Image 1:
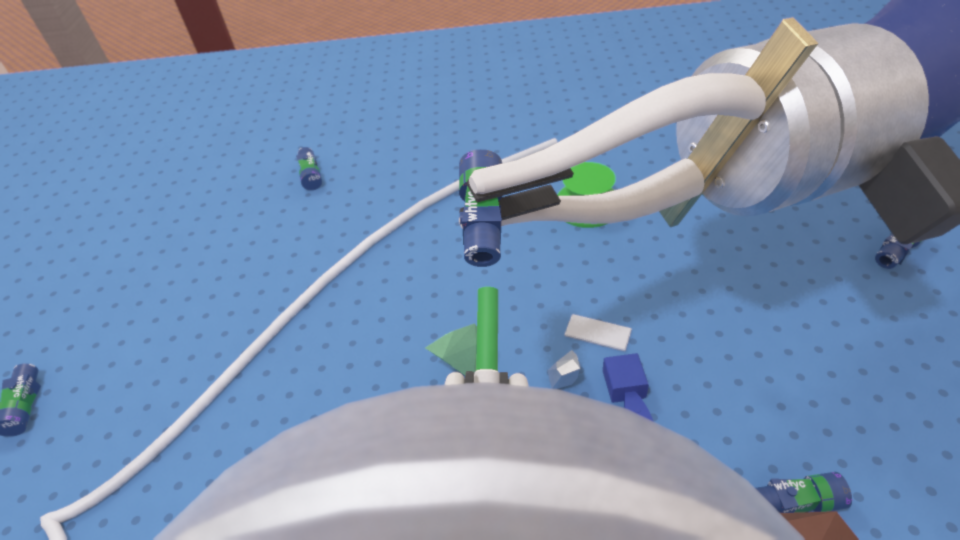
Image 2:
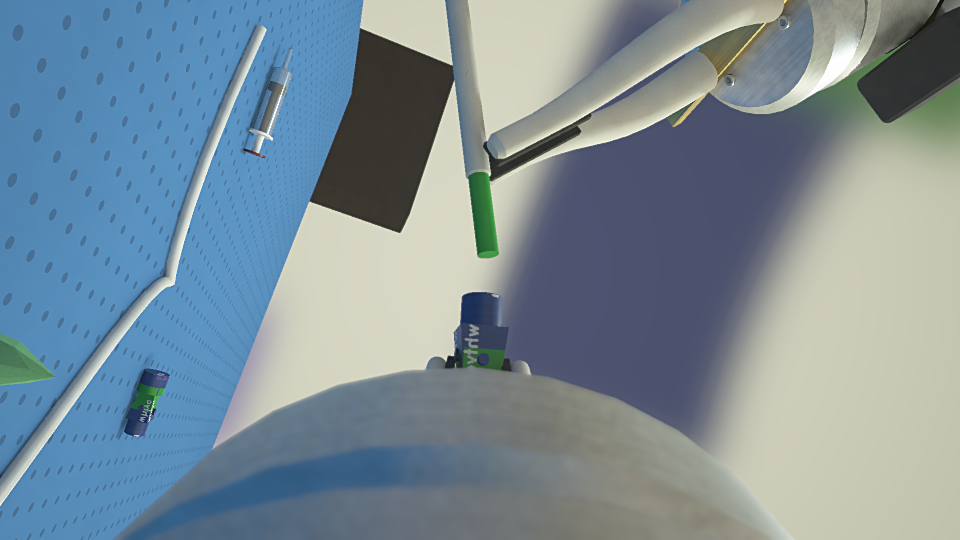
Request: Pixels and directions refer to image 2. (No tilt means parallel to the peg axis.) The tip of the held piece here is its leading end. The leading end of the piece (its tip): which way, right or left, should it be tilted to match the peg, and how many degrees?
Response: Left, 9°

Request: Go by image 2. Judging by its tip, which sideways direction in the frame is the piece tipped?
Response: Right

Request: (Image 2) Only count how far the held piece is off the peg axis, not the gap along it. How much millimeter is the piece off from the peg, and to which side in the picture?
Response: 3.4 mm to the left

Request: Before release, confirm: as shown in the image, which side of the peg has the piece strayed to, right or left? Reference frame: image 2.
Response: Left

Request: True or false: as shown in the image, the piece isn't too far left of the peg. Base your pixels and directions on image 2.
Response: False

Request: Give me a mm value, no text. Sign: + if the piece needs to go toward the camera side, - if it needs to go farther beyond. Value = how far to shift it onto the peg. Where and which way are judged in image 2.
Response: 1.3
